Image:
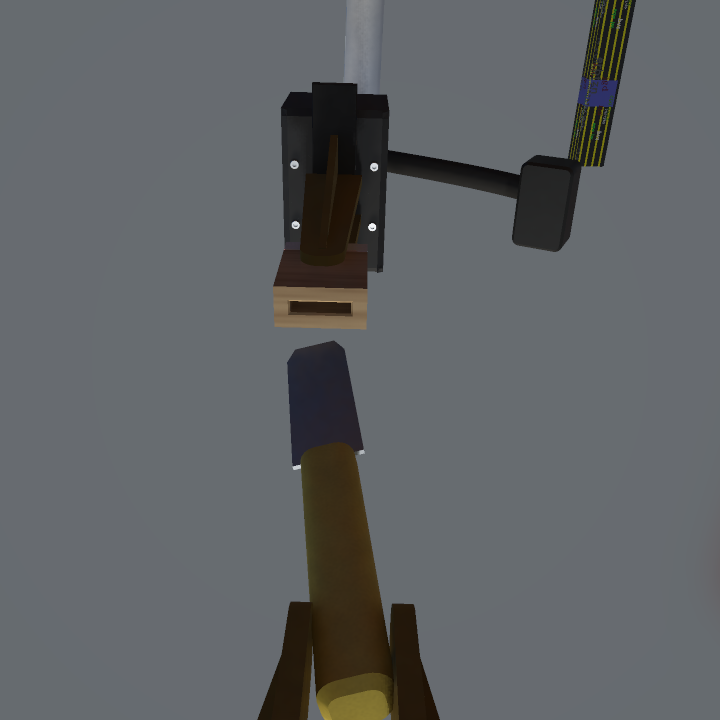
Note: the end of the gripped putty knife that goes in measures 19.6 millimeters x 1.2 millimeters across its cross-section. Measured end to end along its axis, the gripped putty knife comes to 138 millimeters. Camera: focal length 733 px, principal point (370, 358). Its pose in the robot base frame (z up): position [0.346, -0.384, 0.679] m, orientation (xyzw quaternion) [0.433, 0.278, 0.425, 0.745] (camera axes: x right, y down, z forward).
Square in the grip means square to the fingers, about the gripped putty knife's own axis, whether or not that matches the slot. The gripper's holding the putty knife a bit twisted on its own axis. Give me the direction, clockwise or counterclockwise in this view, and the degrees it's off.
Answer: Counterclockwise, 13.0°
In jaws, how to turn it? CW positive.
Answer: +13.0°
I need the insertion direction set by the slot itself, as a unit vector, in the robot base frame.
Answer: [0.87, -0.49, 0.00]
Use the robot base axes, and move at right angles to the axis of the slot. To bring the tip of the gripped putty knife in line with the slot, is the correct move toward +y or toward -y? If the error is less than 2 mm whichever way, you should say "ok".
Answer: ok
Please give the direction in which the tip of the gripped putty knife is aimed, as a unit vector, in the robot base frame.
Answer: [0.81, -0.59, -0.02]
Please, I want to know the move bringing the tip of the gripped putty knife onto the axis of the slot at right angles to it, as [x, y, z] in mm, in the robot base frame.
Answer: [0.1, 0.3, -1.5]
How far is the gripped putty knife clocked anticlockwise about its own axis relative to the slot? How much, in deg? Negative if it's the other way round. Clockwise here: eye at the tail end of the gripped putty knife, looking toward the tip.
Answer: 13.0
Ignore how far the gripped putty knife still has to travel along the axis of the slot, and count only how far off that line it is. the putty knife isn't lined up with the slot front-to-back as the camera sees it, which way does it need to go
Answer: forward, toward the camera
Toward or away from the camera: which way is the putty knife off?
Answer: Away from the camera
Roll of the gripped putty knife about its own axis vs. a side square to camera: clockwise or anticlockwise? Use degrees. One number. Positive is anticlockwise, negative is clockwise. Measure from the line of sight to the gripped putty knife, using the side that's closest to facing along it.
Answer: 7.3
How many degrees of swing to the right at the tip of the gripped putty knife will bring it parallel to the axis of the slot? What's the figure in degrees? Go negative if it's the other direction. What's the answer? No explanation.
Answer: 7.0
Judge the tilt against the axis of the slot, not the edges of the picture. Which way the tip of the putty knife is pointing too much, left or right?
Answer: It points too much to the left.
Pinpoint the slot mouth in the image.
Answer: (320, 308)
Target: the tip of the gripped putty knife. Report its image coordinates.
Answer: (314, 345)
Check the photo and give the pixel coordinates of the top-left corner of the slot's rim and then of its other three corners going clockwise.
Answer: (289, 301), (351, 303), (350, 314), (290, 312)
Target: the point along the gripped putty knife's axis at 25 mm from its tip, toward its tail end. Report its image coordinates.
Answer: (319, 383)
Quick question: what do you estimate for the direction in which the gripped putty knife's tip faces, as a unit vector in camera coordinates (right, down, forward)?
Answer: [-0.12, -0.49, 0.86]
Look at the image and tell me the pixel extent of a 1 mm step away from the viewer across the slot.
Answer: 2.4
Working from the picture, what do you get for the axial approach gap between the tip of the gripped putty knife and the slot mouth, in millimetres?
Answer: 28.0
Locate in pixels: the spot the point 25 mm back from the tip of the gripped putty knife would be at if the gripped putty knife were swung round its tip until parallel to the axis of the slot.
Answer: (309, 382)
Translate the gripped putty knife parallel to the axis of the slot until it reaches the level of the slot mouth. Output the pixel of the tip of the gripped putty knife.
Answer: (319, 311)
